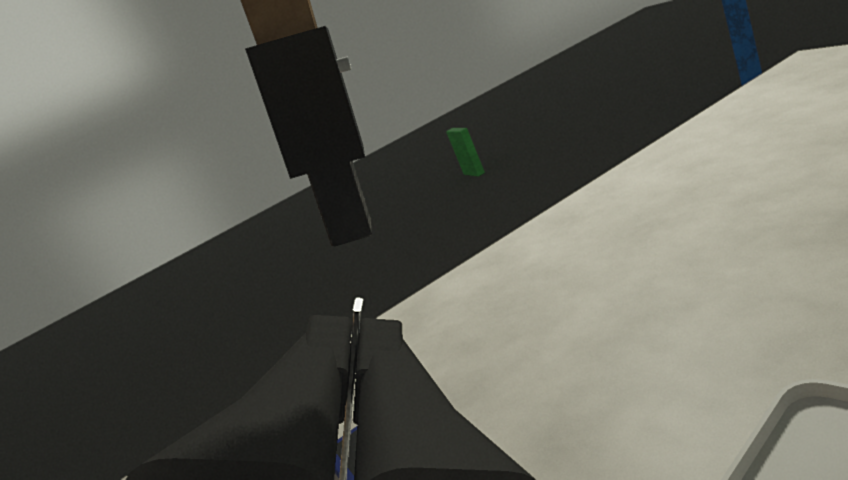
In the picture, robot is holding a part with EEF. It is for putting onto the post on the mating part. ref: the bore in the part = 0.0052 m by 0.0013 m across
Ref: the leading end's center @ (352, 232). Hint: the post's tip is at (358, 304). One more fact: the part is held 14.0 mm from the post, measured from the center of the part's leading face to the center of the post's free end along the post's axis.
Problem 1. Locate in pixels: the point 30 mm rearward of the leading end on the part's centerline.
(291, 43)
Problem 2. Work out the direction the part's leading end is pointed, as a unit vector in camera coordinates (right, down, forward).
[0.26, 0.91, 0.31]
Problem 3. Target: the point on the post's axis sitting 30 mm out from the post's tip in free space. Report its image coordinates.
(373, 131)
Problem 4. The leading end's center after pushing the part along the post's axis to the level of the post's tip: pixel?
(345, 311)
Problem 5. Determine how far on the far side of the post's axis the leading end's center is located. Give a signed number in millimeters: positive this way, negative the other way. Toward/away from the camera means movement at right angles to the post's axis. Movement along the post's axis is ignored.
-3
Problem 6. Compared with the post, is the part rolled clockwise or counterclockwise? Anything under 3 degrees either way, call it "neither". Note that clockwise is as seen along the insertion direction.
Counterclockwise
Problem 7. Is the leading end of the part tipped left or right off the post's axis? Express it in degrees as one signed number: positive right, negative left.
22
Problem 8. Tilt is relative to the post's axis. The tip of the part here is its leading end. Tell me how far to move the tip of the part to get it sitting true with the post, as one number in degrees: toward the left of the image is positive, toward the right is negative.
22°
